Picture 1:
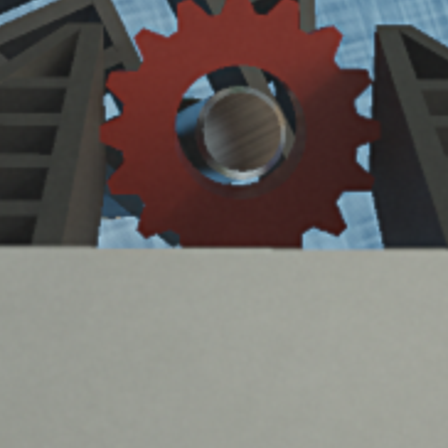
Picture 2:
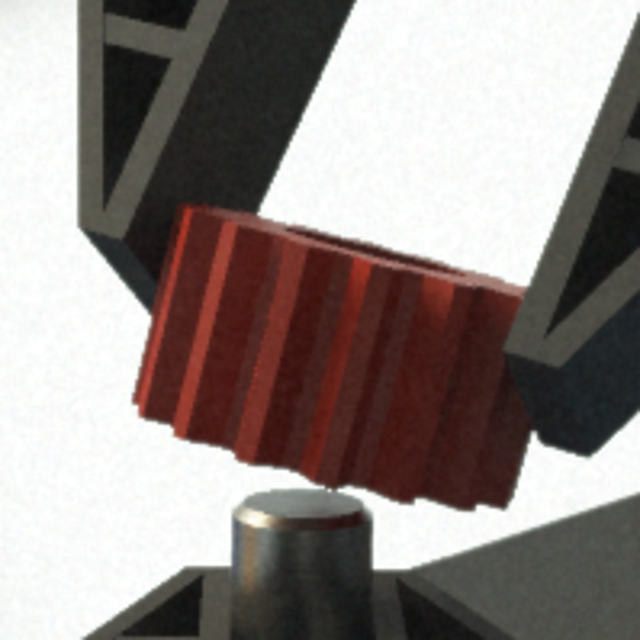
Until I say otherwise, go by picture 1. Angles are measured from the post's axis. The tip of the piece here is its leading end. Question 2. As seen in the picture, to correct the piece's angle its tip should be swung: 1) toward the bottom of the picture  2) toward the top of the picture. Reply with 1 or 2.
1
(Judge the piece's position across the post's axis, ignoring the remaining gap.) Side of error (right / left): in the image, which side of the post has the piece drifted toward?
Left
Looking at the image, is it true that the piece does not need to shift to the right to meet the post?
No
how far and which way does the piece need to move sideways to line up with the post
1.7 mm right
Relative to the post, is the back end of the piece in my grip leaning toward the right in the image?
No
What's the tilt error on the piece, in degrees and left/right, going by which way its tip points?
11° right
